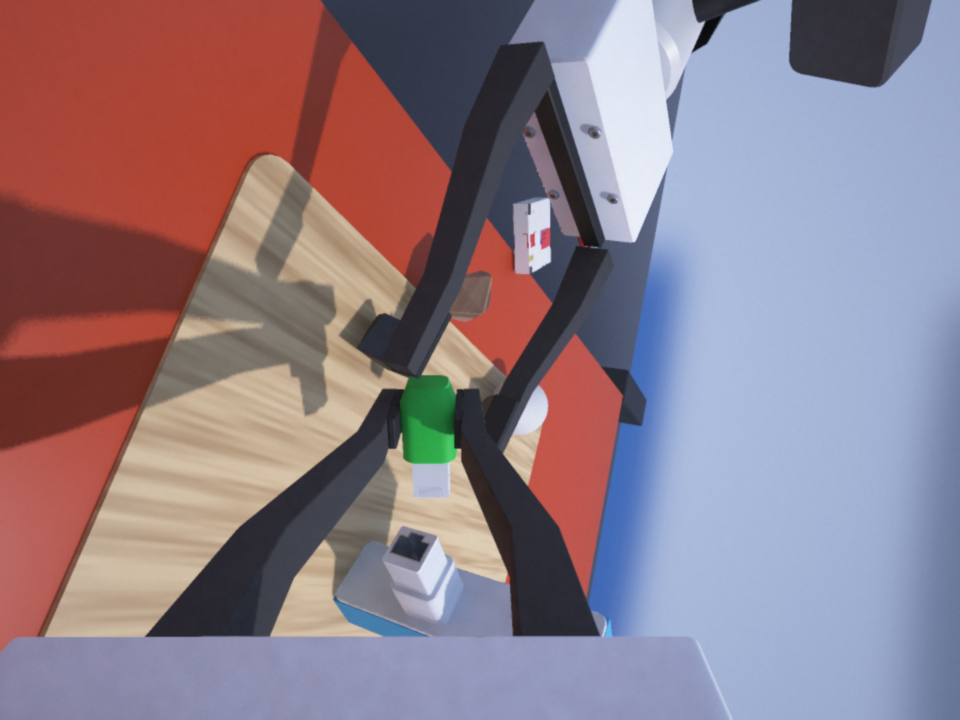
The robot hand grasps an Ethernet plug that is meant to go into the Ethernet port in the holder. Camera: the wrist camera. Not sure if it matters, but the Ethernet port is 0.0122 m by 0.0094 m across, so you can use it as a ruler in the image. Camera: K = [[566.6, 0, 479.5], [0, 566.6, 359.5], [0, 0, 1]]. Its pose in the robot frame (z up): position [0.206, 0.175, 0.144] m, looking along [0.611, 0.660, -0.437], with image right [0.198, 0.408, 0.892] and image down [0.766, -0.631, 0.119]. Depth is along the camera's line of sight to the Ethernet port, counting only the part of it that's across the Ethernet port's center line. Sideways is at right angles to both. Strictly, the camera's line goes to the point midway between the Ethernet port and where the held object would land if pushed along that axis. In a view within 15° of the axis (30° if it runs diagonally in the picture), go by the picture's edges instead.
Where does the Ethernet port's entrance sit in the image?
[409, 548]

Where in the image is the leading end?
[432, 492]

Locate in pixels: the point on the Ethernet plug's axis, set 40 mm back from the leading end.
[427, 382]

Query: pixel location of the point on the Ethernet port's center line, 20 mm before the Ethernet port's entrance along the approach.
[393, 514]

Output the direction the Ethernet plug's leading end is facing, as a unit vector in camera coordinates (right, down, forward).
[0.01, 0.94, 0.34]

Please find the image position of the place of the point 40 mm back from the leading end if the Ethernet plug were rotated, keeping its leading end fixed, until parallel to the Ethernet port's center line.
[398, 407]

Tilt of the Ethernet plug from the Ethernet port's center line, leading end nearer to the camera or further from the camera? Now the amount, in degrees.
nearer, 13°

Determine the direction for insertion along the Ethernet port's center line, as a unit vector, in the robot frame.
[1.00, 0.00, 0.00]

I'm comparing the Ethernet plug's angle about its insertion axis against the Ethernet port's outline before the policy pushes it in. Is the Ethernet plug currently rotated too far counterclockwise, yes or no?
Yes.

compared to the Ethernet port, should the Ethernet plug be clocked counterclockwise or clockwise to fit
clockwise

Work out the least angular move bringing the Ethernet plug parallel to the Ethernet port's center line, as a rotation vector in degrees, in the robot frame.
[0, -2, 21]

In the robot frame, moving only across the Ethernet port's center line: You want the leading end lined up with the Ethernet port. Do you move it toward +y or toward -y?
-y

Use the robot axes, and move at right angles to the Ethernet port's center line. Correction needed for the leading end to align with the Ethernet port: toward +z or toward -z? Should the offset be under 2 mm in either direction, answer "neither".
-z

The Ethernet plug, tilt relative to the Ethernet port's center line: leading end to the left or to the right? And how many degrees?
left, 17°

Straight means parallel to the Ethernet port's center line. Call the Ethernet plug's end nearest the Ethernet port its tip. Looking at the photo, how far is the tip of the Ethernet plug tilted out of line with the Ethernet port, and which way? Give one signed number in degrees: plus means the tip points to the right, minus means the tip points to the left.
-17°
